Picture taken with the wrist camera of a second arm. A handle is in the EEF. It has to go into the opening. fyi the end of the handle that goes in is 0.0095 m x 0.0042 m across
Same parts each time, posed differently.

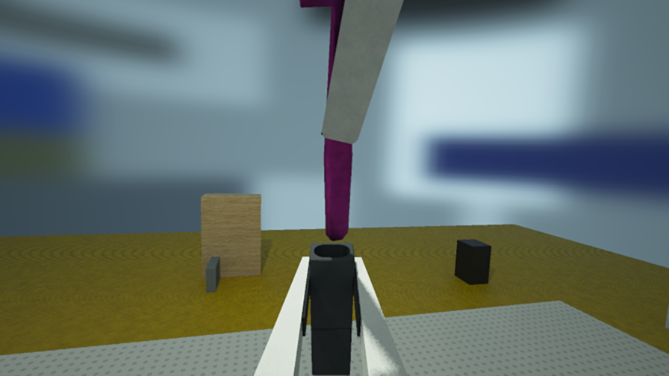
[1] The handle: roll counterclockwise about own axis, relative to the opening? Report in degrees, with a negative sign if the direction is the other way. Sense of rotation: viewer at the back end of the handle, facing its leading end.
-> 10.9

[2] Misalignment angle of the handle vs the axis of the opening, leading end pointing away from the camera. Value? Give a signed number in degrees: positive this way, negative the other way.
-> 21.7

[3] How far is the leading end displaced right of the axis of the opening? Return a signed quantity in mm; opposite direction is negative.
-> 2

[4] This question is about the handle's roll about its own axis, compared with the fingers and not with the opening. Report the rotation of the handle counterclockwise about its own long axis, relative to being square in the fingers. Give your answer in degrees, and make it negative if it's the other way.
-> 10.8

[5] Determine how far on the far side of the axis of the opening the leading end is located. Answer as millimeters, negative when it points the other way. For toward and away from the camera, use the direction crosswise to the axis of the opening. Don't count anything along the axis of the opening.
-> 0
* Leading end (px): [336, 238]
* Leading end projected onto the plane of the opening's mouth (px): [336, 250]

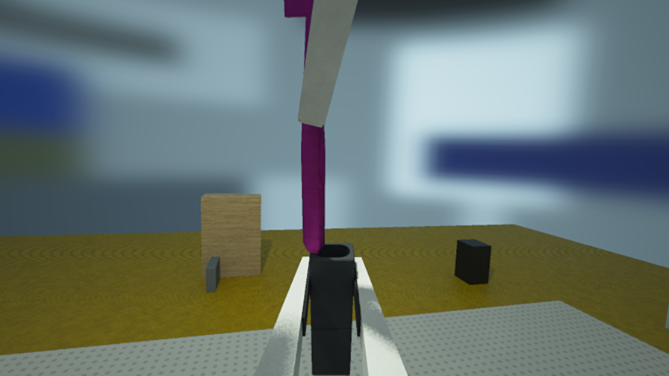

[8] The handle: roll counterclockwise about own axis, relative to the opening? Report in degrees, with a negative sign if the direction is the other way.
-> -20.8

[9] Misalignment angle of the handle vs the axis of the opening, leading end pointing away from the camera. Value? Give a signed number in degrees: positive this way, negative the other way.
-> 0.4

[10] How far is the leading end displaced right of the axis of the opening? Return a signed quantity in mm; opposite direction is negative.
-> -8

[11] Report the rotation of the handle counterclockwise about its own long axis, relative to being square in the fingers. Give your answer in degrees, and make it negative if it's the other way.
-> -20.8

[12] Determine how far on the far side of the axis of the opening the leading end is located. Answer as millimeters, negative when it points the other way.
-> -3
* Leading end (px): [313, 251]
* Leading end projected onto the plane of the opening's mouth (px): [313, 254]

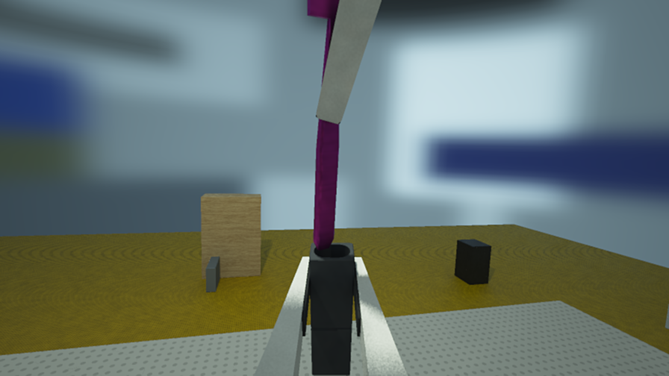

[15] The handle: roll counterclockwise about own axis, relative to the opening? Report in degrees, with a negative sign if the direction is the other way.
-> 31.9

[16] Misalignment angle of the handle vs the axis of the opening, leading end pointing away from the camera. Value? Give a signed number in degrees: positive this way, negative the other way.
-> -2.2

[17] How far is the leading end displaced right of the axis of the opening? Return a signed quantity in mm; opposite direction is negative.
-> -4

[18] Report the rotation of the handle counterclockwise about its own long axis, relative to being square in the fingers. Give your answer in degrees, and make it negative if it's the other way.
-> 31.9

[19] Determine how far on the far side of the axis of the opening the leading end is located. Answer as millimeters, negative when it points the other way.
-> 0
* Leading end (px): [323, 247]
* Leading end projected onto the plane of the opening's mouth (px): [323, 251]

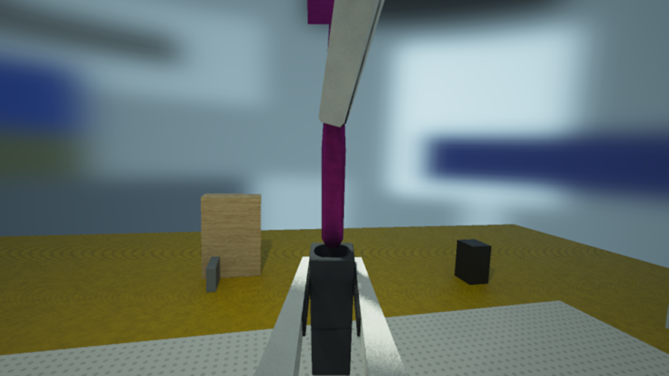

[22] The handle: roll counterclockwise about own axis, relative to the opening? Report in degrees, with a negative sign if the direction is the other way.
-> -6.4

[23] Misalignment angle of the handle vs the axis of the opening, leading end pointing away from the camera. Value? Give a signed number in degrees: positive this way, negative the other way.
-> -0.2

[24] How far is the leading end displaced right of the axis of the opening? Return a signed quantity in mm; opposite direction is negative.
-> 0

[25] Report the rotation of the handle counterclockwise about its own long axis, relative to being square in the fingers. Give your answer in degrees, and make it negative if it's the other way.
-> 5.6

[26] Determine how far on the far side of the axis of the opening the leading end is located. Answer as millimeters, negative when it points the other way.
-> 3
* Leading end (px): [332, 246]
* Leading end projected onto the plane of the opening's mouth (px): [332, 246]

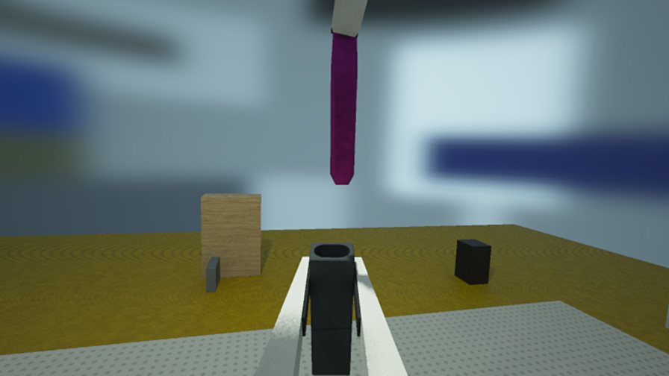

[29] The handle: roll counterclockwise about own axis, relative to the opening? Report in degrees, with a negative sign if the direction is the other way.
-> 0.0

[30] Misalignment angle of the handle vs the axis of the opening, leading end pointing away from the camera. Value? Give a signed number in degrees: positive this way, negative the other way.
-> 0.0

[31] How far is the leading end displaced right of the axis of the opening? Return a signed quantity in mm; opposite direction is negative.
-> 4

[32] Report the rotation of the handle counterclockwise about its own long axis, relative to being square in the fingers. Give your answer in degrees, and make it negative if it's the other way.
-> 0.0

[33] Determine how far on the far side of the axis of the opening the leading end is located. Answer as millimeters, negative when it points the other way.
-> 3
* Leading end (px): [341, 183]
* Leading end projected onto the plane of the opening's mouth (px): [340, 247]

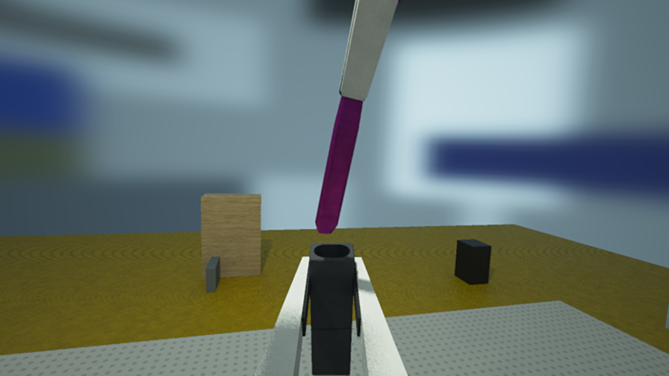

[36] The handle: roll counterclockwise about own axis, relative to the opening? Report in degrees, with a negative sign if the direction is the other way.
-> 14.7

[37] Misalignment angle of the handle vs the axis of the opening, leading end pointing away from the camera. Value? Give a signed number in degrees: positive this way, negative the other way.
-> -4.2

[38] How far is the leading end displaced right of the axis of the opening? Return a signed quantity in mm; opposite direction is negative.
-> -3

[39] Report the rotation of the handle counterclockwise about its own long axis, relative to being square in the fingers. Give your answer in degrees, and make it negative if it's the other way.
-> 13.2

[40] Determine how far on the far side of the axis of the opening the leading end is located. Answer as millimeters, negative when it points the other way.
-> -3
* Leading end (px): [324, 232]
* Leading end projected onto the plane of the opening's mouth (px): [324, 254]

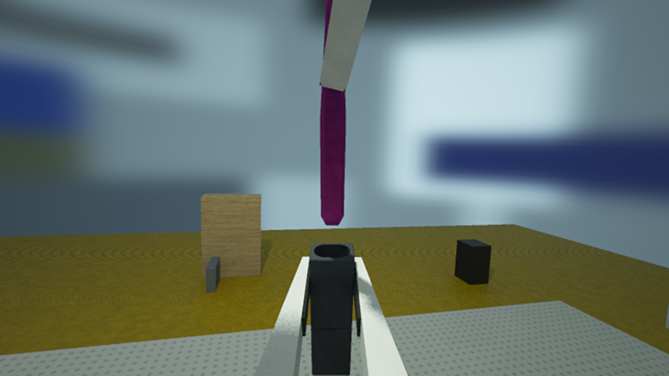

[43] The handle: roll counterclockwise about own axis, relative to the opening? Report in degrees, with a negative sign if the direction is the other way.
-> 0.0

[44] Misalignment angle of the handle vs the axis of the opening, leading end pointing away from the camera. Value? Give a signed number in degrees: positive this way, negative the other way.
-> 0.0

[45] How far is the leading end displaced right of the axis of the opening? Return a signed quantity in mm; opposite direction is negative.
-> 0

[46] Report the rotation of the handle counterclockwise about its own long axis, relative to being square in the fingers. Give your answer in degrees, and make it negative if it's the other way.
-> 0.0

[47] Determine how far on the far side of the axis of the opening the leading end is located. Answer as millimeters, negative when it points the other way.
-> 0
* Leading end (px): [332, 224]
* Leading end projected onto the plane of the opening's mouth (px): [332, 250]
